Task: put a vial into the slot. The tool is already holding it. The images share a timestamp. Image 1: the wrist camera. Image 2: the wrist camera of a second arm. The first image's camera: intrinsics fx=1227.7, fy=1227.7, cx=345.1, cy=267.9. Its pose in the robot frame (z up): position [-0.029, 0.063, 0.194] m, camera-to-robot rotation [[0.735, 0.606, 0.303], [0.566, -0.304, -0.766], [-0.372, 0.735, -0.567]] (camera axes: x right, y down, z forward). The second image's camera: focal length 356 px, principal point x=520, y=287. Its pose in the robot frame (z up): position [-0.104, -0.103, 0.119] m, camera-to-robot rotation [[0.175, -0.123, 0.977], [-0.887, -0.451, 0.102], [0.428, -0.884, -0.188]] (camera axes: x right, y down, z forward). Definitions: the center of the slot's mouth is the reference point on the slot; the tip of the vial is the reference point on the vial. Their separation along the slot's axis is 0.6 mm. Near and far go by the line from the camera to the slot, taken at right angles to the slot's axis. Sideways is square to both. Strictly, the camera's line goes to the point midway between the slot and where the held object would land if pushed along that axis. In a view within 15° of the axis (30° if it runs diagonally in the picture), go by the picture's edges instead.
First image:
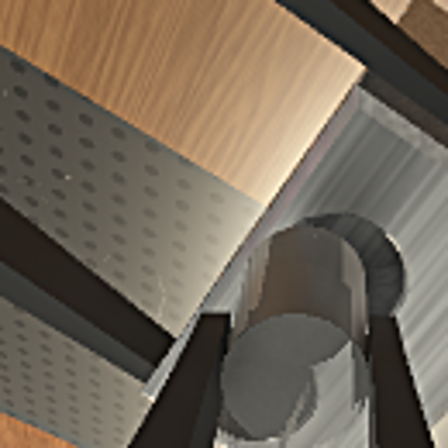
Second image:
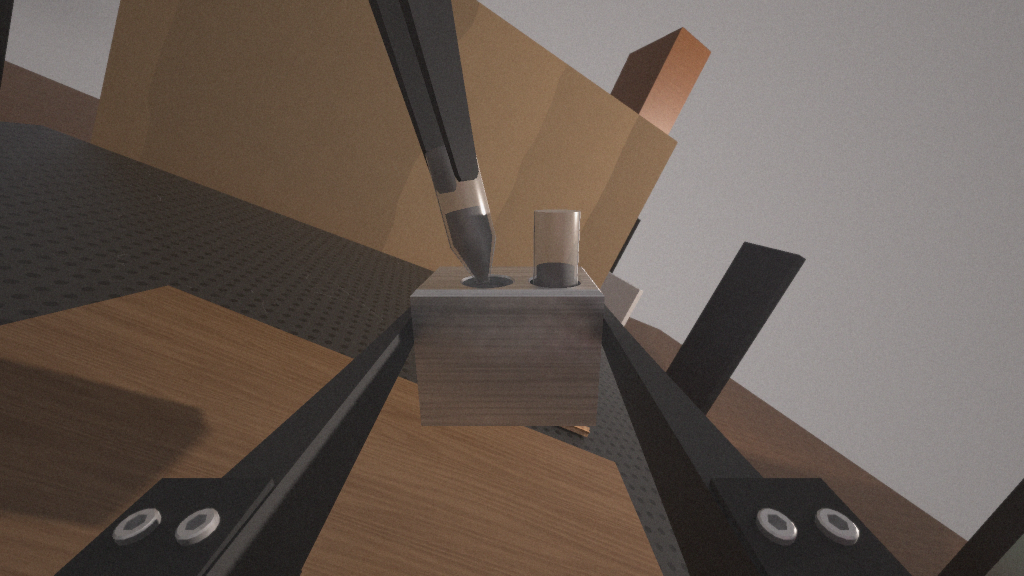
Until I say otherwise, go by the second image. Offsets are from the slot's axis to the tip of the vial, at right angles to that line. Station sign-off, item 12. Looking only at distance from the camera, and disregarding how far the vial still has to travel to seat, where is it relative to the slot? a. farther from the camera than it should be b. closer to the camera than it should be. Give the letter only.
b
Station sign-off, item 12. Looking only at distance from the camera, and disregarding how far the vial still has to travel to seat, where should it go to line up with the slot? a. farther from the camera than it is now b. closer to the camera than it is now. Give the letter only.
a
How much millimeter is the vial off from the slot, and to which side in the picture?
1 mm to the left
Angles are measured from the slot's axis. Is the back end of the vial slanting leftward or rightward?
It slants leftward.
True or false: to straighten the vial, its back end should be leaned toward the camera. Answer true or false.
true
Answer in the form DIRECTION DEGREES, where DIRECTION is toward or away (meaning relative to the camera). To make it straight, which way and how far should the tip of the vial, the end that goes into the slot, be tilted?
away 7
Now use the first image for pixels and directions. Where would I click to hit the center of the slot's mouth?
x=340, y=274
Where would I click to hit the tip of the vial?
x=308, y=248
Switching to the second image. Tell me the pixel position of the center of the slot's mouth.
x=487, y=280
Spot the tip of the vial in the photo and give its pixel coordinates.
x=483, y=283
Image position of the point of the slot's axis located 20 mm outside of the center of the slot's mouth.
x=486, y=227
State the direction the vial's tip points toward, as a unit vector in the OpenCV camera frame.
[0.23, 0.96, 0.17]
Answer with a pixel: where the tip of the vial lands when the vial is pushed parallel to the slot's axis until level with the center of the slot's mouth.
x=483, y=285
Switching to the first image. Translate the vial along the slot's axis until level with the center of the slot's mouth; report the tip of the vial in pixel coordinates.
x=309, y=246
